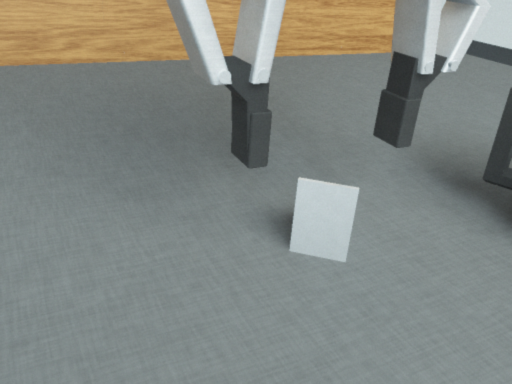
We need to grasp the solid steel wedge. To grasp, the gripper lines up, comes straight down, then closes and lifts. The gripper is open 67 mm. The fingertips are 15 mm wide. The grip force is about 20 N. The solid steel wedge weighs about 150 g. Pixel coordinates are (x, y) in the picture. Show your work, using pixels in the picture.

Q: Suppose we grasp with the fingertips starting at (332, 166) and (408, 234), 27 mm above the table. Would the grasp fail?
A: Way in: clear.
The fingers overlap it by 3 mm from their tips.
They meet a corner or a slope.
That's too steep for friction to hold.
Answer: Yes.
